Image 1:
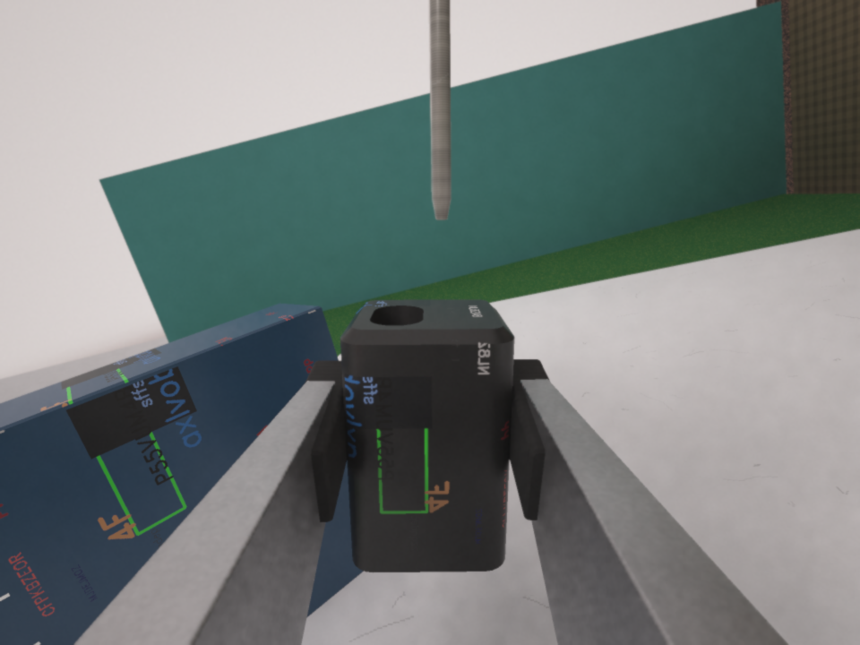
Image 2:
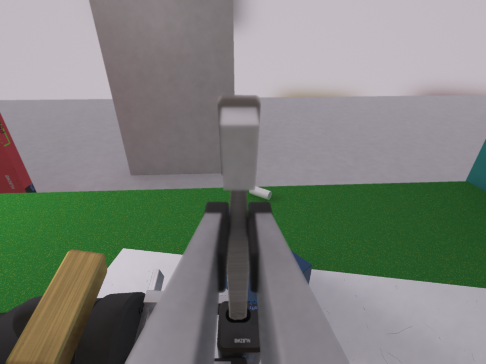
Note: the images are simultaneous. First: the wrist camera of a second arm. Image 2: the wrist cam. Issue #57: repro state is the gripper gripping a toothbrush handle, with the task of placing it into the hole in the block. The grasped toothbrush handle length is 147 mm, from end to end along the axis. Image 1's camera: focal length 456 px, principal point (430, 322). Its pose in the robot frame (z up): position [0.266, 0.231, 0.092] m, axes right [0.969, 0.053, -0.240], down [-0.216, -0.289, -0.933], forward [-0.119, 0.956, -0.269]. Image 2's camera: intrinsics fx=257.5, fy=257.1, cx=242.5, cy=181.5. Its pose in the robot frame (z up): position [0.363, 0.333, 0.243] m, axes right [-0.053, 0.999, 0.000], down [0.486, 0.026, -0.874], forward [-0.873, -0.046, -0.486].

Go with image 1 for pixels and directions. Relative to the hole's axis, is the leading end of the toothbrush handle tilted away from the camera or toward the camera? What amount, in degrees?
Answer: away, 1°

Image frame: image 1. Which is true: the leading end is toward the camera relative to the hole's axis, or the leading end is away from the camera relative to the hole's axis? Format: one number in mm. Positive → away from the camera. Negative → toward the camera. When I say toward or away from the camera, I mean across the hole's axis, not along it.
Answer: -1

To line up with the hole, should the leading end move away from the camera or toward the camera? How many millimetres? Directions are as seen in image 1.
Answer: away, 1 mm

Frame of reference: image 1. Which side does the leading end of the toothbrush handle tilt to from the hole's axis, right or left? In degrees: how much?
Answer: right, 1°

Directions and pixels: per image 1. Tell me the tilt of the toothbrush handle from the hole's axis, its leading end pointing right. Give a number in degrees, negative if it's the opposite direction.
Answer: +1

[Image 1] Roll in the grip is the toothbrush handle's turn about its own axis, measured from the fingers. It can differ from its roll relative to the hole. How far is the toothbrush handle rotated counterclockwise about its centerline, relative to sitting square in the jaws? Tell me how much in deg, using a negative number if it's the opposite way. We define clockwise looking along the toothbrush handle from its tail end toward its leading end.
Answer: +1

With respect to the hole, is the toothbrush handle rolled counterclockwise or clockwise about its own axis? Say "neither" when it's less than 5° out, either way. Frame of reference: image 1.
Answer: neither

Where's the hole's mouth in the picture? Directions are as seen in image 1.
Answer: (397, 314)

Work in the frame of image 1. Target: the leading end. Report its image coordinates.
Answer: (441, 219)

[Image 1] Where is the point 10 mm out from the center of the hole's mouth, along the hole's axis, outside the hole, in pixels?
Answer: (396, 267)

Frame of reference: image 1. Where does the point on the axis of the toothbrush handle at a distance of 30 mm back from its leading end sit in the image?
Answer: (439, 49)

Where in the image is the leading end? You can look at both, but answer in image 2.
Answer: (237, 317)

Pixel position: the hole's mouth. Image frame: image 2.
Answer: (238, 314)

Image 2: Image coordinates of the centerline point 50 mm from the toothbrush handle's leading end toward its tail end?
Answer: (238, 279)

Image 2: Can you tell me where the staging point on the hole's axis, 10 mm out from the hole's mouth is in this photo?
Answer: (238, 309)

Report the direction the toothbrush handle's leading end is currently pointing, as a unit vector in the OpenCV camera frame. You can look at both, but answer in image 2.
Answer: [-0.02, 0.74, 0.67]

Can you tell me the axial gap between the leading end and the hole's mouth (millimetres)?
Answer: 20 mm

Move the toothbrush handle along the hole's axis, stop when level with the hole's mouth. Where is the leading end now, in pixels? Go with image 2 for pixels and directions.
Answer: (237, 328)

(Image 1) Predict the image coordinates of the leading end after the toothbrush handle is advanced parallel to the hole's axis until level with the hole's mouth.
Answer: (441, 315)

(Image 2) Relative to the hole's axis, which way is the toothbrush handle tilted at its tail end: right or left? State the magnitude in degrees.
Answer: left, 1°
